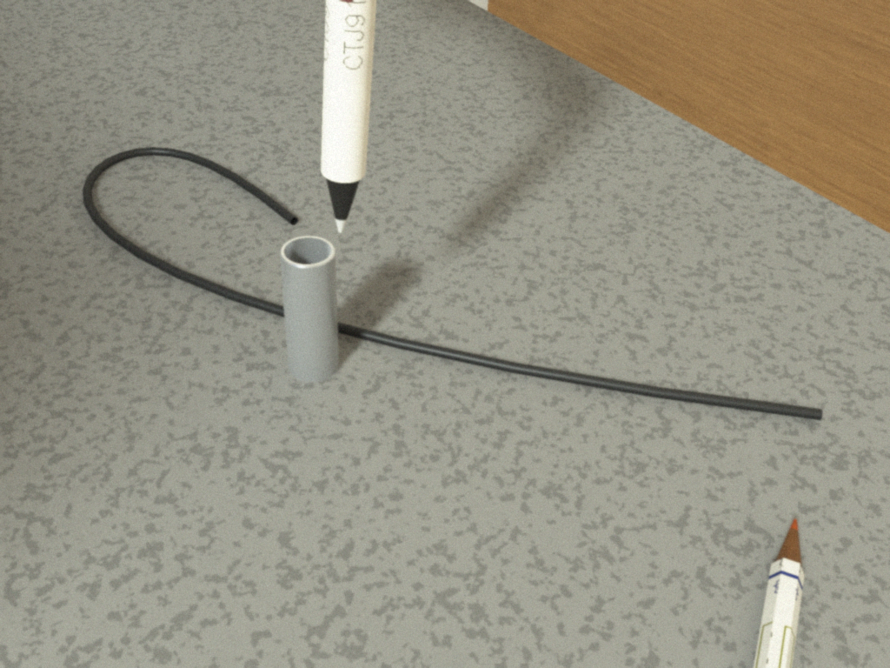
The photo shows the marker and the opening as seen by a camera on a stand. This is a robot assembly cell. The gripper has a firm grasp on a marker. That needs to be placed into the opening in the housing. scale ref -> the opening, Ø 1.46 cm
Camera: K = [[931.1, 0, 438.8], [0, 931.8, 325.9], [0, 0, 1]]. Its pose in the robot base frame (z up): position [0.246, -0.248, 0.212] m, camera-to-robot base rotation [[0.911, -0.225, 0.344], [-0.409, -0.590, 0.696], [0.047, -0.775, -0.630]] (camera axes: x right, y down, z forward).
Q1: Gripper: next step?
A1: Swing the marker's rear end 3° left, pivoting on its bottom. Move the marker 10.2 mm left and 3.0 mm away from the camera. Then guide it straight in.
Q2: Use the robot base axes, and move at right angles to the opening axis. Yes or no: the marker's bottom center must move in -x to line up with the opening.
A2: Yes
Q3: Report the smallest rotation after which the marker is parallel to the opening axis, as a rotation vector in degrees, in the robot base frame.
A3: [-1, -3, 0]
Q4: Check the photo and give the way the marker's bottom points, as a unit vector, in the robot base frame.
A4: [-0.05, 0.03, -1.00]
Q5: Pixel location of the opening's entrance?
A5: (307, 250)
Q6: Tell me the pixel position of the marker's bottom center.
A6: (340, 231)
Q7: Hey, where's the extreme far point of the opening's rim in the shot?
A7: (307, 237)
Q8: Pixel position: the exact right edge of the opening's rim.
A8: (331, 250)
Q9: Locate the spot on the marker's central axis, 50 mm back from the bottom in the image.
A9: (347, 75)
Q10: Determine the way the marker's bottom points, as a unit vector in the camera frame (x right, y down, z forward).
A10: [-0.11, 0.77, 0.63]
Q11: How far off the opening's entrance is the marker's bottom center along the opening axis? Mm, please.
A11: 8.6 mm
